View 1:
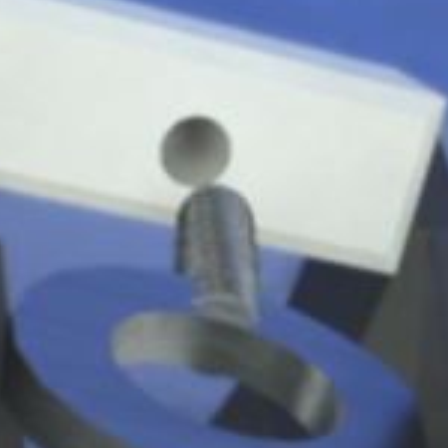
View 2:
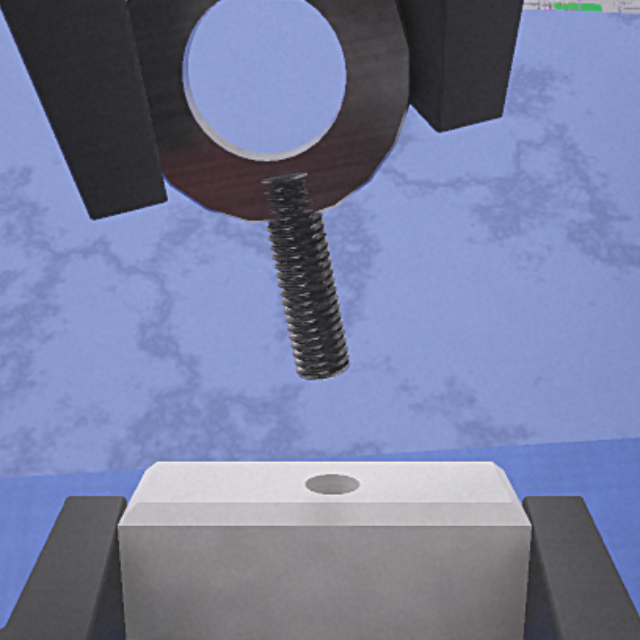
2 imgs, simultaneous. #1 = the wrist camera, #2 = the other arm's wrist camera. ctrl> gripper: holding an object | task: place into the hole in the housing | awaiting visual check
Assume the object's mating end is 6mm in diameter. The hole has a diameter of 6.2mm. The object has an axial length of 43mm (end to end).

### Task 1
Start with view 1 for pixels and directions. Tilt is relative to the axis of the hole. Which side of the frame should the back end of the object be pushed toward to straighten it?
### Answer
Right
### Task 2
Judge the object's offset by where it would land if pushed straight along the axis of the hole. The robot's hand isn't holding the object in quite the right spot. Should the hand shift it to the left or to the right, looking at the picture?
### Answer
It should shift it to the right.
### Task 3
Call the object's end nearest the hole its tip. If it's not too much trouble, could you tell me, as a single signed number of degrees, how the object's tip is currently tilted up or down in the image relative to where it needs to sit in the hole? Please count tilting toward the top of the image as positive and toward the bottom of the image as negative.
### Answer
+5°
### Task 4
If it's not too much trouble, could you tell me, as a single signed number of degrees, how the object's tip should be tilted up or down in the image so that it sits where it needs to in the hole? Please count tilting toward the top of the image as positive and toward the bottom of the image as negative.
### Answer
-5°
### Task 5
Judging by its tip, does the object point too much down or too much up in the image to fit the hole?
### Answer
up
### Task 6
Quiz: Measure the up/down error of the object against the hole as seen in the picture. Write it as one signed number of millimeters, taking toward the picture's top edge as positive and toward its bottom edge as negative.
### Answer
-2 mm
